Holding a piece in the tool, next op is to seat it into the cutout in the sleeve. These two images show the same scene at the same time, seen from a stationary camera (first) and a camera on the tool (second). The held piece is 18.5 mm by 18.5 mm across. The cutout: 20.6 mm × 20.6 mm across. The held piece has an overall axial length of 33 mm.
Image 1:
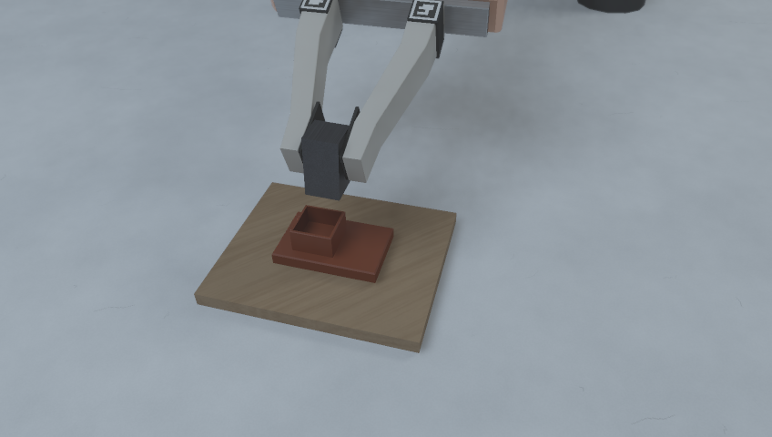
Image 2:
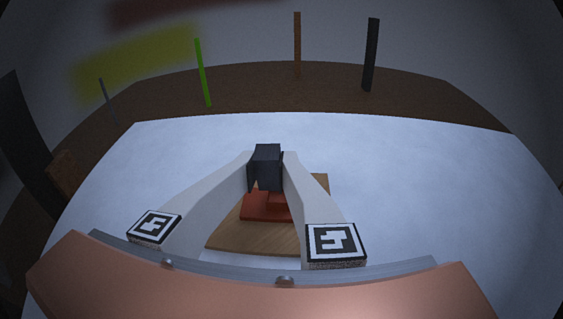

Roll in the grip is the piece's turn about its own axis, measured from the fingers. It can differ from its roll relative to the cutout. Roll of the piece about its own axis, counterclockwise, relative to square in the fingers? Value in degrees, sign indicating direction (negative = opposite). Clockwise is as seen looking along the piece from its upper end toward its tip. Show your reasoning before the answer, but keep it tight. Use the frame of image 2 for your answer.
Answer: Across its tip, its midline runs from (260, 182) to (282, 182)
Square in the fingers, that would run from (260, 182) to (282, 182)
So it's rolled about 0°
Final answer: 0
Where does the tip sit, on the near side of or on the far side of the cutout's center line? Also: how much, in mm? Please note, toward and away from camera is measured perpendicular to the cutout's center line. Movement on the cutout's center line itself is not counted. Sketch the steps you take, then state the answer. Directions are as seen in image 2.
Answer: Image 2: tip at (271, 182), cutout at (279, 192)
Image 1: tip at (328, 187), cutout at (317, 221)
Let g be the gap along the axis, d the offset away from image 2's camera, and s the offset to the right in image 2
s ≈ -6.2 mm
In image 2 it looks 9.0 mm out along the axis: 0.64 g + 0.77 d + 0.02 s = 9.0
In image 1 it looks 16.8 mm out along the axis: 0.76 g - 0.62 d + 0.18 s = 16.8
Solving: g = 19.8 mm, d = -4.6 mm
Final answer: Near side, 4.6 mm
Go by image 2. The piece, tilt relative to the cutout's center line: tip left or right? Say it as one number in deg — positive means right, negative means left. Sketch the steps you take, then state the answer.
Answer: Tip at (271, 182)
30 mm back along its center line: (267, 155)
If it were straight, that would be at (268, 154)
The difference has a component of 1.4 px left
At about 1.37 px/mm, that's 1.4 / 1.37 = 1.0 mm
Its upper end leans asin(1.0 / 30) = 2° that way, so its tip points right
Final answer: 2
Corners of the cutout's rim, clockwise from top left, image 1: (307, 206), (342, 212), (329, 236), (292, 230)
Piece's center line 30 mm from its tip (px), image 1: (326, 137)
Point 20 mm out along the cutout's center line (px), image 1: (314, 191)
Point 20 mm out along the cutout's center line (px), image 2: (278, 177)
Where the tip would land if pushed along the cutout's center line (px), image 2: (272, 196)
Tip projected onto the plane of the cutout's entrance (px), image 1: (330, 216)
